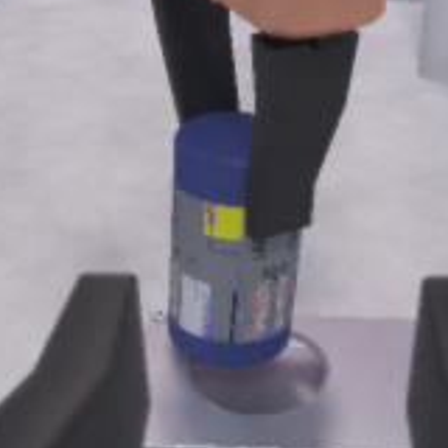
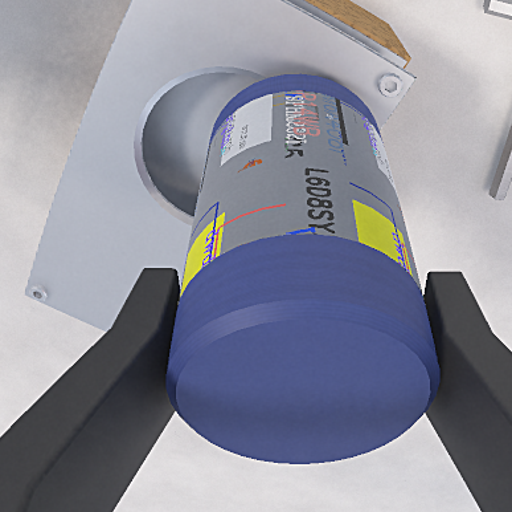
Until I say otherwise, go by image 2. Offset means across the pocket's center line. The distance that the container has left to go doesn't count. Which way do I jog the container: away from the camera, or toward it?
away
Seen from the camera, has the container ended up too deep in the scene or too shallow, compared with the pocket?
Too shallow
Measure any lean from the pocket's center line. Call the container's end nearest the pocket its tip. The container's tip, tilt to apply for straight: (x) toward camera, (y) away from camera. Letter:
y
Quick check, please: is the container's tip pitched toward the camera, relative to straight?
Yes
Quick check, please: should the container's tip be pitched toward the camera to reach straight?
No
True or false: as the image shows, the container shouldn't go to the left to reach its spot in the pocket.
False
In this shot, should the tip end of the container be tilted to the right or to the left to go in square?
It should be tilted to the right.
